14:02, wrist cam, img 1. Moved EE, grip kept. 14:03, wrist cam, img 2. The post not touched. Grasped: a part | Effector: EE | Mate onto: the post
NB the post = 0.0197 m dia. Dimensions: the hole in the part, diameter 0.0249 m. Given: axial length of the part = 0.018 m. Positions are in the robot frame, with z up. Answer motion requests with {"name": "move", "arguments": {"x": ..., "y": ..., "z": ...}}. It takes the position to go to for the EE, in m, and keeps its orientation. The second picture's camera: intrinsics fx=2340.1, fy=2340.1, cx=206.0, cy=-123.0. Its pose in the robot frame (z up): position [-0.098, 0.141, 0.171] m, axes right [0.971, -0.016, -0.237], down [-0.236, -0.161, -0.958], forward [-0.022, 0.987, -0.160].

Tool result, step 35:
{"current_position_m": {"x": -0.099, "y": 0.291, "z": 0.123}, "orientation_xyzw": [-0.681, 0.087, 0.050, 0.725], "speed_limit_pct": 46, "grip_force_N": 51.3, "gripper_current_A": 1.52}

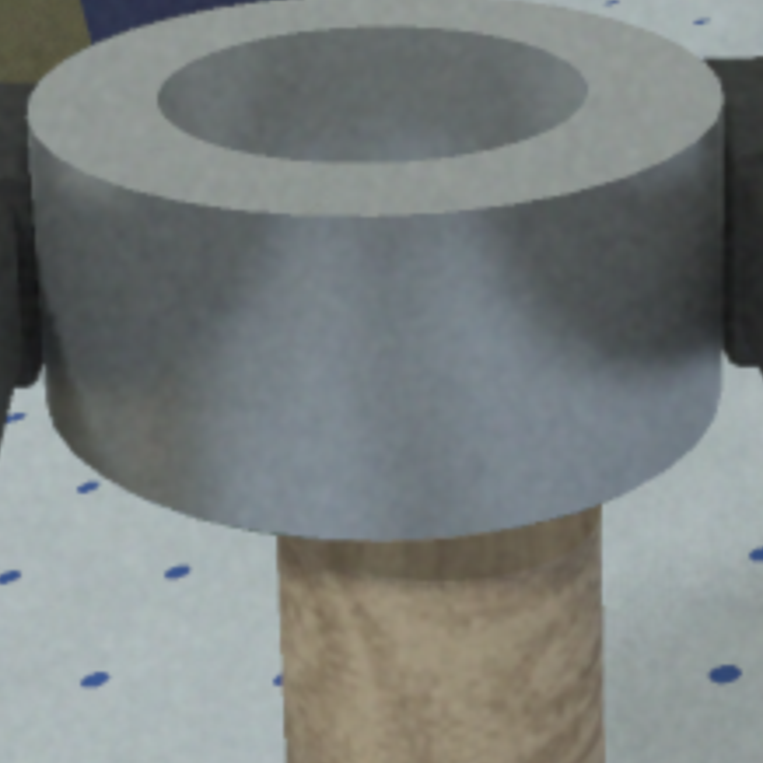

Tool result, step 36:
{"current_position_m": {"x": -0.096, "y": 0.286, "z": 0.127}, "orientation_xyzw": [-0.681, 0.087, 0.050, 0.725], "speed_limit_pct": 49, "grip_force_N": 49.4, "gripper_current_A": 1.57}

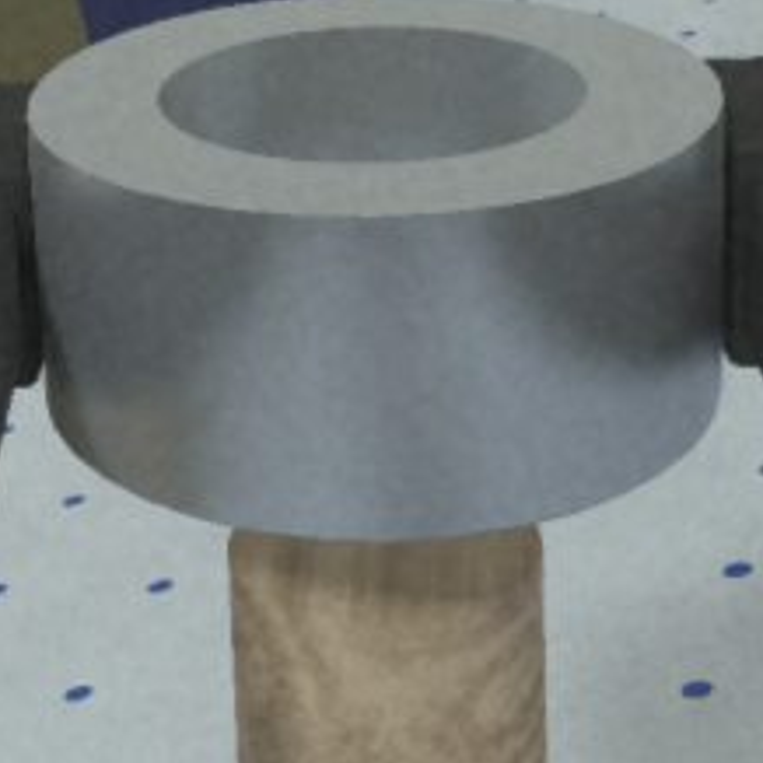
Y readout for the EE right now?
0.286
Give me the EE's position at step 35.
{"x": -0.099, "y": 0.291, "z": 0.123}
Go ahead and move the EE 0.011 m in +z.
{"name": "move", "arguments": {"x": -0.096, "y": 0.286, "z": 0.138}}
